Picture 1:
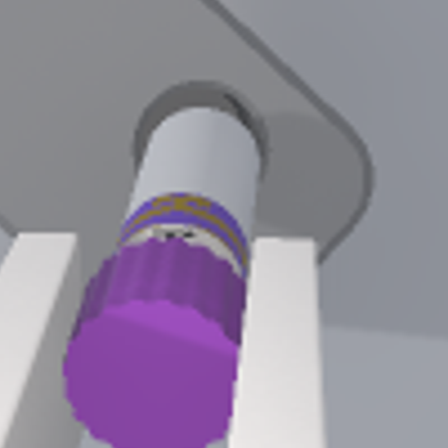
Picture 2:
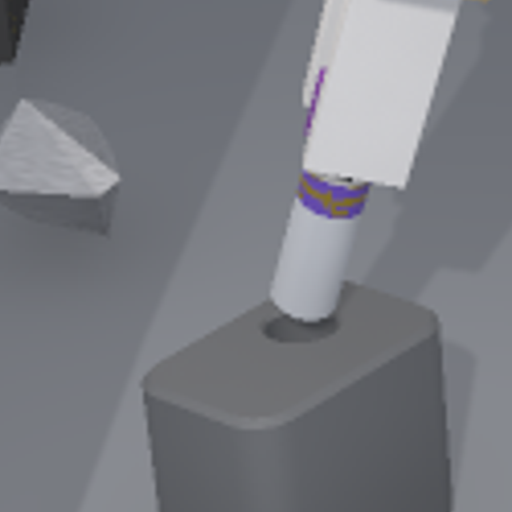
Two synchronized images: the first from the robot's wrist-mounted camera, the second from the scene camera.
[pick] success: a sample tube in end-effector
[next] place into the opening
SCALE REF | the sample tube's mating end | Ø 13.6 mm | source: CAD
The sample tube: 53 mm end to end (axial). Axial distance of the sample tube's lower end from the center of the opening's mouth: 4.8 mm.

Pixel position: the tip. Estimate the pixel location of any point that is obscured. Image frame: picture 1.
(203, 158)

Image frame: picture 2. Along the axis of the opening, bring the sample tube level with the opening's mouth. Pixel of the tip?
(304, 323)

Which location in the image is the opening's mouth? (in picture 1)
(201, 149)

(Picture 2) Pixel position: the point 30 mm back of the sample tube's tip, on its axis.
(335, 181)

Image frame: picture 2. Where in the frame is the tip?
(302, 302)

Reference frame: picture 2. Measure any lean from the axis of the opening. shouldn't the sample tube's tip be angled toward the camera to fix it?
yes

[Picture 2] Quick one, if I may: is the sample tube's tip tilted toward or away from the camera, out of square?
Away

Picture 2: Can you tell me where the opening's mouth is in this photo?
(301, 323)

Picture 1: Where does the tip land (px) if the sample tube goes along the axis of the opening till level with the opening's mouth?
(200, 154)

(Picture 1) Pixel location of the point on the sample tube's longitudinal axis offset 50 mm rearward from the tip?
(158, 365)

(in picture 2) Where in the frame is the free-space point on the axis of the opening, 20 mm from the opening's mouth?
(292, 234)

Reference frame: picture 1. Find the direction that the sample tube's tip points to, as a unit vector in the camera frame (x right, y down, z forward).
[0.02, -0.47, 0.88]

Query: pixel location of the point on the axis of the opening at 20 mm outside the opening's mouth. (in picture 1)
(216, 164)

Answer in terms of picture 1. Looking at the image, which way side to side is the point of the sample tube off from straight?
Right

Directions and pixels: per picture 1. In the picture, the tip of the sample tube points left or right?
right

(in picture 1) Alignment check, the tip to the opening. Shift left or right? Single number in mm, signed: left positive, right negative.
-0.2
